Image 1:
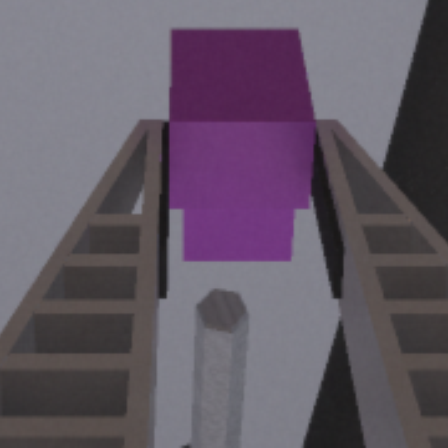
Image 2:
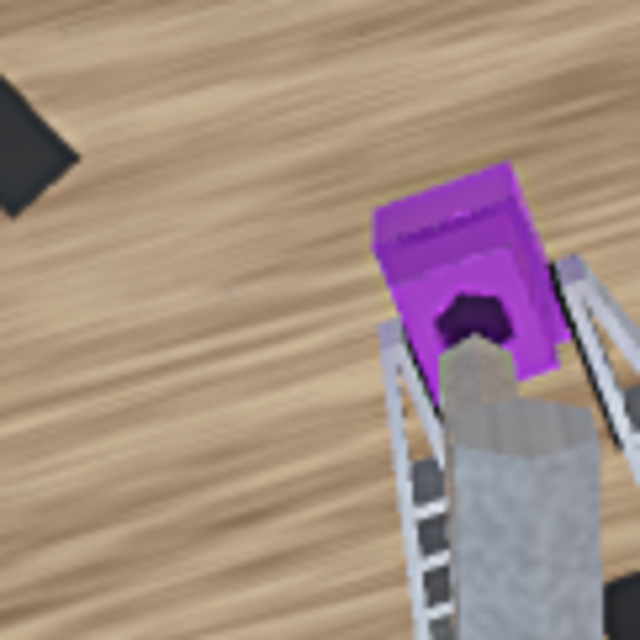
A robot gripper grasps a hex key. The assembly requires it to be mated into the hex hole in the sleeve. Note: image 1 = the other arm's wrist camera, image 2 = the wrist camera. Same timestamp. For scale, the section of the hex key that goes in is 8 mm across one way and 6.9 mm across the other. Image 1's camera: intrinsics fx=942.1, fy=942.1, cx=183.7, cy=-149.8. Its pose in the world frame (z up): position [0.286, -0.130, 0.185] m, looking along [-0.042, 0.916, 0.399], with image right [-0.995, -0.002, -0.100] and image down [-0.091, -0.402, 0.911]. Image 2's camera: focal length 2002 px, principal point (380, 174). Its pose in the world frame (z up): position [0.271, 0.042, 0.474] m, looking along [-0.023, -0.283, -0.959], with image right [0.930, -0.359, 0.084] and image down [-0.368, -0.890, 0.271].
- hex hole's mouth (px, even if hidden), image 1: (234, 217)
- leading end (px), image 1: (222, 307)
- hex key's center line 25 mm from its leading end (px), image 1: (216, 416)
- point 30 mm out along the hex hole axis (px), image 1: (229, 369)
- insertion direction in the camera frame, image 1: [0.00, -0.91, -0.42]
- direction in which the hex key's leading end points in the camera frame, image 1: [0.02, -0.90, -0.44]
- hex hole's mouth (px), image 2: (474, 328)
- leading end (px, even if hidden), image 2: (475, 372)
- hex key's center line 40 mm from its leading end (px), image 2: (497, 567)
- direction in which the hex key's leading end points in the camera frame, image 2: [0.01, -0.26, 0.96]
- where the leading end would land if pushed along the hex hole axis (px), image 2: (469, 290)
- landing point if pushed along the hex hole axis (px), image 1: (225, 193)
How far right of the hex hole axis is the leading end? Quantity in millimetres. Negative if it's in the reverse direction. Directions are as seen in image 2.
-0.2
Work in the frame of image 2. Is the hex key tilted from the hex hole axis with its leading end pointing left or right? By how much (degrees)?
left, 0.8°
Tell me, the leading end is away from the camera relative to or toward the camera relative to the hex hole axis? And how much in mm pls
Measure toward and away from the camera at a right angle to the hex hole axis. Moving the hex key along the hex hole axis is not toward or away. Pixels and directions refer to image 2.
toward, 4.2 mm
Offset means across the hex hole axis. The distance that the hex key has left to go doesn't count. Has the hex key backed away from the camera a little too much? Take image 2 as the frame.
No
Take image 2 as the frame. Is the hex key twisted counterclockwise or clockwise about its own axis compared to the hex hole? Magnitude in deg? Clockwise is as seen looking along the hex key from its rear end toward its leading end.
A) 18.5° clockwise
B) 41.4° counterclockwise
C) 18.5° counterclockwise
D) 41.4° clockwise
A
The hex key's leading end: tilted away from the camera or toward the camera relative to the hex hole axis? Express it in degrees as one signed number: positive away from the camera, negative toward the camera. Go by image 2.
1.5
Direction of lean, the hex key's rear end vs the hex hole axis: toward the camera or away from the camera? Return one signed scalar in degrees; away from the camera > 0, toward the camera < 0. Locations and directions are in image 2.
-1.5
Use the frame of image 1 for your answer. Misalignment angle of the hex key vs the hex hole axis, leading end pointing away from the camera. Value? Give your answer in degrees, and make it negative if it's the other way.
-1.1
